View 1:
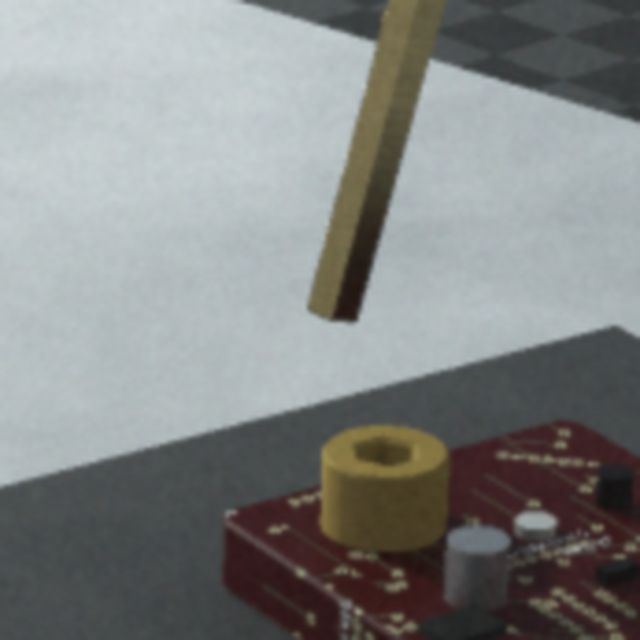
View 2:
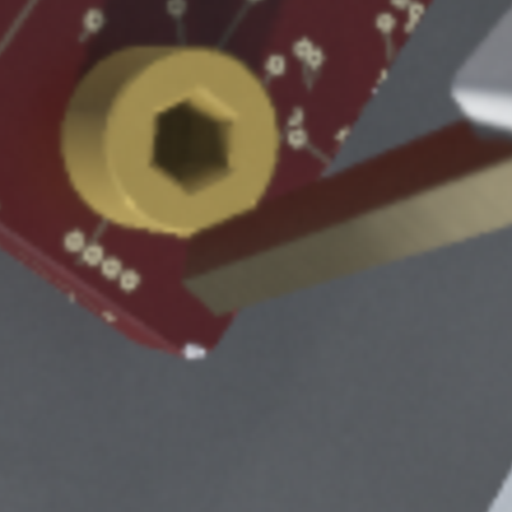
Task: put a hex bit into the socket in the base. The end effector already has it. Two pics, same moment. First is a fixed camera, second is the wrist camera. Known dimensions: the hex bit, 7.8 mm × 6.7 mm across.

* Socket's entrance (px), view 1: [386, 450]
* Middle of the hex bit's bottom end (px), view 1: [332, 312]
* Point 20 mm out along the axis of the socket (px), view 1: [391, 305]
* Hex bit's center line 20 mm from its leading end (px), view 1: [371, 167]
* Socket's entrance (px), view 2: [195, 140]
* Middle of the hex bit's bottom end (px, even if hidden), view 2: [224, 267]
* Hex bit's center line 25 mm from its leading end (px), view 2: [335, 226]
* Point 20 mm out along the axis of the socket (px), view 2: [299, 149]
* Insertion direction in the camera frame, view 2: [-0.51, 0.03, 0.86]
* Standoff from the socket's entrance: 16 mm
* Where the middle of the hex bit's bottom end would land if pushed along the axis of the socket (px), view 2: [146, 252]
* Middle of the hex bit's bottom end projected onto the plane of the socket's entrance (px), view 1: [329, 425]
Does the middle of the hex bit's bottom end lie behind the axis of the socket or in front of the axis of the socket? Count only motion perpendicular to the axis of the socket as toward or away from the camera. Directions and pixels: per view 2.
In front
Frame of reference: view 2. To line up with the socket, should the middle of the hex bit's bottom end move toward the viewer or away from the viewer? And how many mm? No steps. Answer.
3 mm away
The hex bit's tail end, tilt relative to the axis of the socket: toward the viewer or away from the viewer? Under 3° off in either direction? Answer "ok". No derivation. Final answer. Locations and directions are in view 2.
Toward
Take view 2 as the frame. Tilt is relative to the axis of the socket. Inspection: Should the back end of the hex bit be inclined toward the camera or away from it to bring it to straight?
The back end should be inclined 8° away from the camera.
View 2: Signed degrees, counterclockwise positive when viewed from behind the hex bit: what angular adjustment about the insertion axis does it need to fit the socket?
+9
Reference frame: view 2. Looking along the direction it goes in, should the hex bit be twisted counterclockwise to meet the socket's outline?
Yes.
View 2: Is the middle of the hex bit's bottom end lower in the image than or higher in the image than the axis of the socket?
Lower
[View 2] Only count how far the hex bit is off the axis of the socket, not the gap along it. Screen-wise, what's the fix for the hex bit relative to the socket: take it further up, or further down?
Take it further up on the screen.
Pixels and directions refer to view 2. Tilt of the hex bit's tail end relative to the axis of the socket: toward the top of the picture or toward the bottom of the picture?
Up
